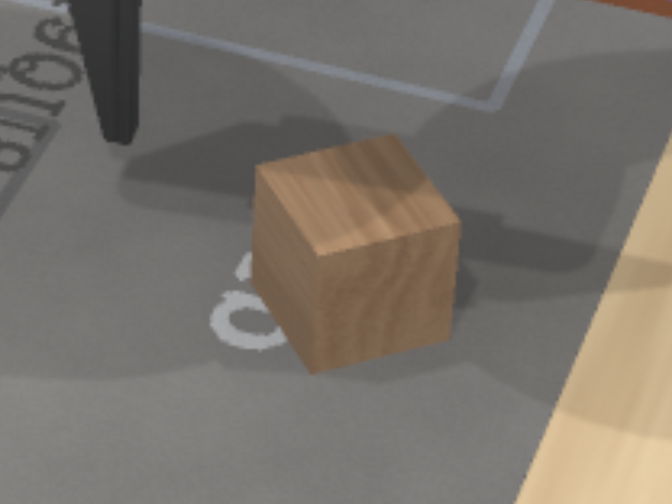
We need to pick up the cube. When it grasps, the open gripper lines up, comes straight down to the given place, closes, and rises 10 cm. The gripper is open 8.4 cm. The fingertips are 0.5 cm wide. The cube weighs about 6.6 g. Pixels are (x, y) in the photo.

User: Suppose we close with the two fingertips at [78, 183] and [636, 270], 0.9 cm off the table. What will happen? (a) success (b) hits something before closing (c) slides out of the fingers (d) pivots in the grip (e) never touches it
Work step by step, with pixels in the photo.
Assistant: Way in: clear.
The fingers overlap it by 1.4 cm from their tips.
They meet a corner or a slope.
That's too steep for friction to hold.
Answer: c
